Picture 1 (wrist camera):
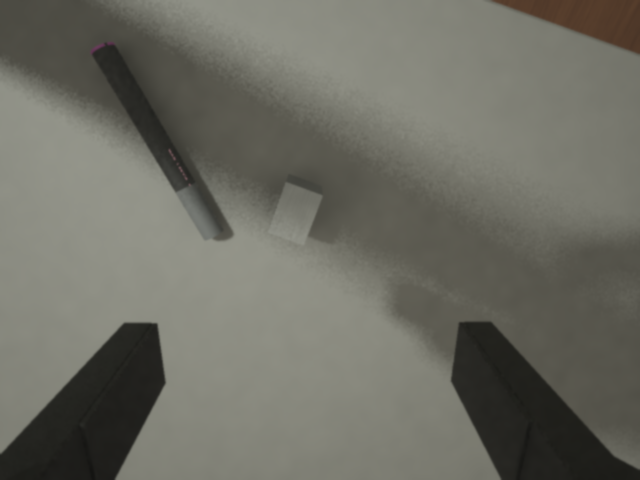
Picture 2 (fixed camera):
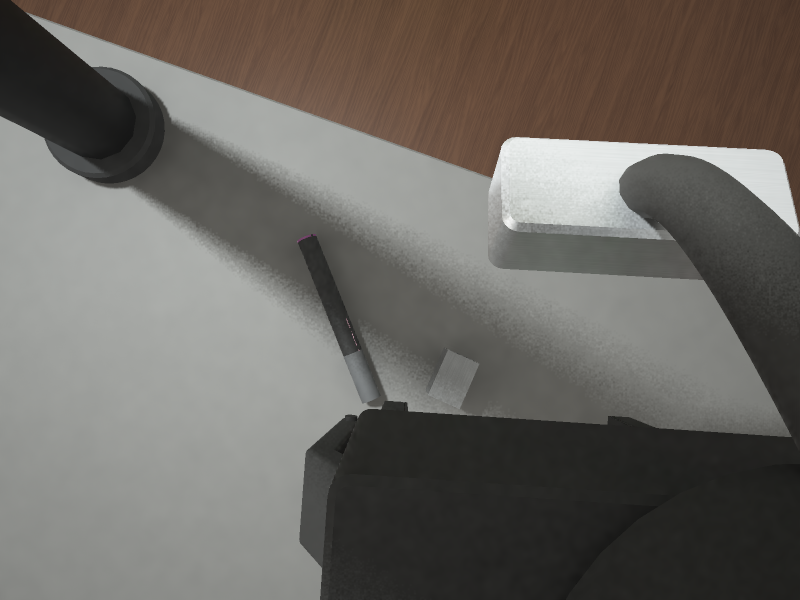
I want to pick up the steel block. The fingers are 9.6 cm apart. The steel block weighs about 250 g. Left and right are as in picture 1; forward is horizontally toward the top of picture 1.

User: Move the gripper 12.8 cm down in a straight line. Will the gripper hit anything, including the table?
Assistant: No.
